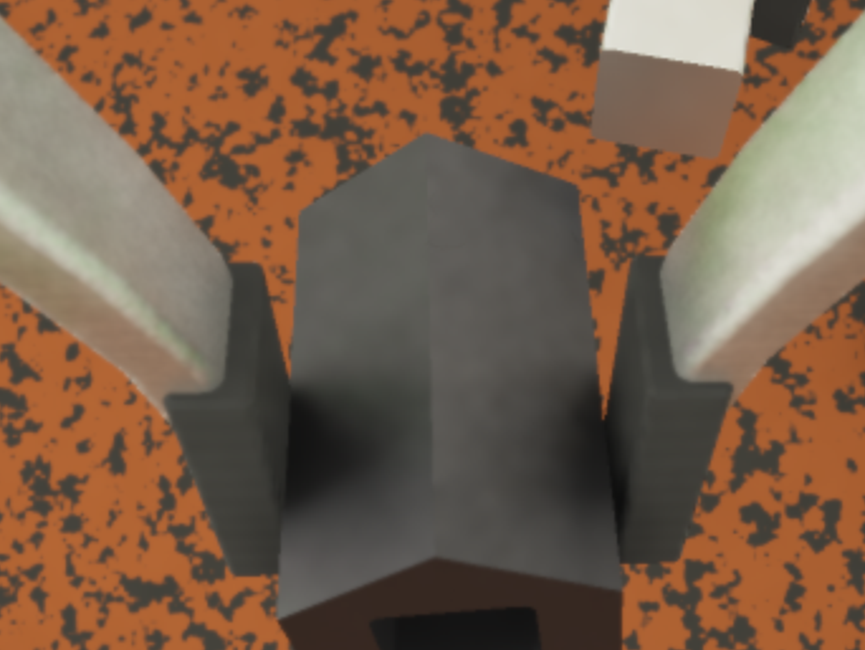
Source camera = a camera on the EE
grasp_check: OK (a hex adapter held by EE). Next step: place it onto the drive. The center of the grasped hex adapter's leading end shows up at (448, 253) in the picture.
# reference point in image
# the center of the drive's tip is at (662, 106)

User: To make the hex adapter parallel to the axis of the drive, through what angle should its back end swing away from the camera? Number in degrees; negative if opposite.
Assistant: 15
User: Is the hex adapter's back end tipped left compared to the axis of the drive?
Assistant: no
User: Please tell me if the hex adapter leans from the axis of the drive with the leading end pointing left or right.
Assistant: left
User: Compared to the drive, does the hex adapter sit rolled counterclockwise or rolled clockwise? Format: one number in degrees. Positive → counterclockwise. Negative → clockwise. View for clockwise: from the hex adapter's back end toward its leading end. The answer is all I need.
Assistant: 6
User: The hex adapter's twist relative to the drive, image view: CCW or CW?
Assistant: CCW
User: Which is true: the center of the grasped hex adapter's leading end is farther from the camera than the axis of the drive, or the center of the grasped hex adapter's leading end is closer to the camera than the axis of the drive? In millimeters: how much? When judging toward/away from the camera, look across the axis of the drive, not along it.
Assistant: 13.9 mm farther
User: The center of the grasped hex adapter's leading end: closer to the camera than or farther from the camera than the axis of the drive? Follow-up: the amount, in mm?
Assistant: 13.9 mm farther
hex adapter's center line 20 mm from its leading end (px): (453, 414)
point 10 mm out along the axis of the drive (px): (646, 200)
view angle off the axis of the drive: 52 deg
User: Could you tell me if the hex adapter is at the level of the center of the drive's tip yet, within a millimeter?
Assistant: no
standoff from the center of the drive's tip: 11.6 mm
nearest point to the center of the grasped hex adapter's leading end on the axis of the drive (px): (643, 215)
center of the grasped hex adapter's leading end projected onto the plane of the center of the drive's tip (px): (470, 155)
